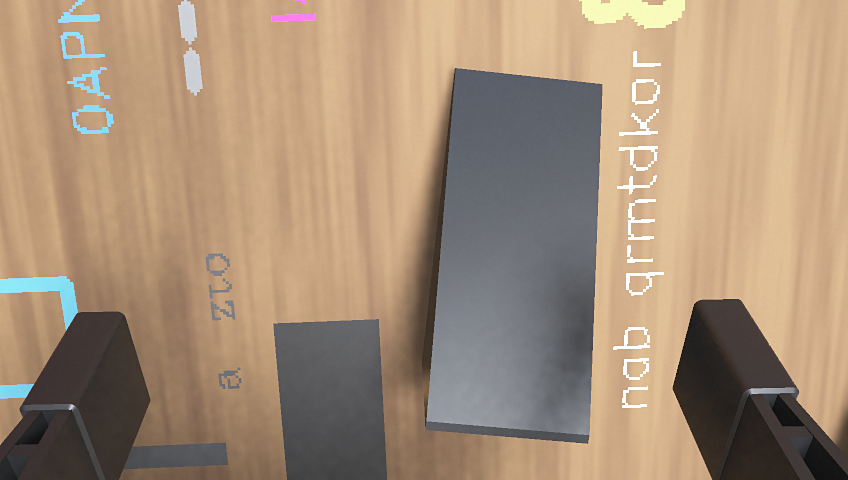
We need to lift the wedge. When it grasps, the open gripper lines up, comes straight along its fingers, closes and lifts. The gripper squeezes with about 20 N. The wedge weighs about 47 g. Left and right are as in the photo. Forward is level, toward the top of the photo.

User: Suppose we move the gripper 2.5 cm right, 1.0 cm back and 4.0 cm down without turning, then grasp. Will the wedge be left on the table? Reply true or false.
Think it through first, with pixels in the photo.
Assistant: Open fingertips: (323, 326) and (720, 318)
Their height above the table: 2.2 cm
Way in: clear.
The fingers overlap it by 1.7 cm from their tips.
Width at the pads: 3.5 cm
Once gripped, the pads press on it head-on.
Weight: about 47 g
Center of mass: (508, 283)
The pads can hold that.
Answer: false
